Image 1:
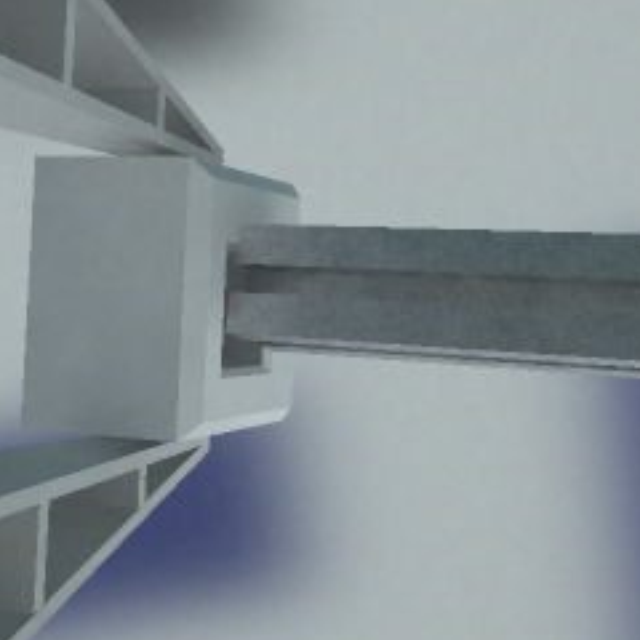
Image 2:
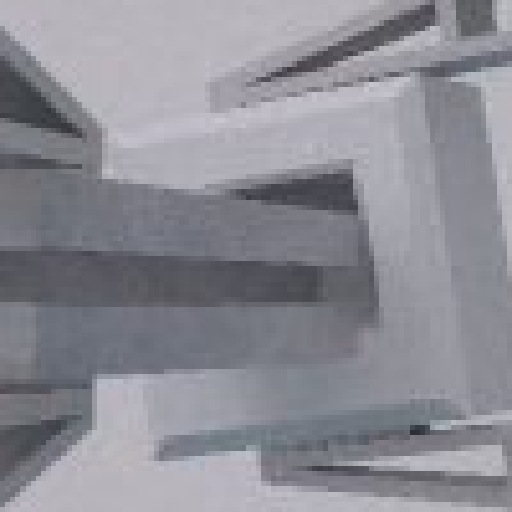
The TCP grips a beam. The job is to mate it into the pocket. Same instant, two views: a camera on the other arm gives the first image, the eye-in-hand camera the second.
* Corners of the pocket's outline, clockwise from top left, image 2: (210, 194), (349, 169), (372, 319), (232, 341)
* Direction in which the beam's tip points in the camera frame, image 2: [0.32, 0.04, 0.95]
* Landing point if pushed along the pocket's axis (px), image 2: (293, 284)
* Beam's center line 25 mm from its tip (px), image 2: (216, 282)
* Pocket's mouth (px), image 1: (250, 310)
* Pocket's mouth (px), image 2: (290, 256)
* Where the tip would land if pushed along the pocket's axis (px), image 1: (251, 288)
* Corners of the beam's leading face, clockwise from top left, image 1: (240, 223), (286, 249), (272, 351), (225, 332)
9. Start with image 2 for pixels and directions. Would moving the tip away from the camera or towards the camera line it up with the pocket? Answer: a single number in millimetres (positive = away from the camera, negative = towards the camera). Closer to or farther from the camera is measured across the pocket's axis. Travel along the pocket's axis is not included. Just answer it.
0.3
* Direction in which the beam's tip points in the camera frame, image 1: [-0.90, -0.03, 0.43]
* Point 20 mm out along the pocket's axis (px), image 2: (219, 255)
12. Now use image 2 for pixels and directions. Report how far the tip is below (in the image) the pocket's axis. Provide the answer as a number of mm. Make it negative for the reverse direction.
3.0
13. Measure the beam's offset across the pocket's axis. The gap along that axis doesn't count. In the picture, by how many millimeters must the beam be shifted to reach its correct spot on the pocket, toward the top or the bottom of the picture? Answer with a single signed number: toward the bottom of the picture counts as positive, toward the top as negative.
-3.0 mm
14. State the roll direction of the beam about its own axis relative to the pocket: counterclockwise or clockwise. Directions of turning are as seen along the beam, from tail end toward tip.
Clockwise
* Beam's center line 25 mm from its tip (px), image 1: (427, 297)
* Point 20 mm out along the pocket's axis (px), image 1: (388, 317)
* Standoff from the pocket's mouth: 0.8 mm
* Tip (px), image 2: (290, 284)
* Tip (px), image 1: (257, 289)
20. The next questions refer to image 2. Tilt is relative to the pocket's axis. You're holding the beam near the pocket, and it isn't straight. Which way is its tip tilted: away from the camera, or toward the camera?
away
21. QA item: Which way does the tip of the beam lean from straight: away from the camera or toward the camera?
The tip leans 4° away from the camera.
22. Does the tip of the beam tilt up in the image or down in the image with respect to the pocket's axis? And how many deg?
1° down
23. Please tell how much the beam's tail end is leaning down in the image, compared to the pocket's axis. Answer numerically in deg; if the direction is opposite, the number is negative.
-1
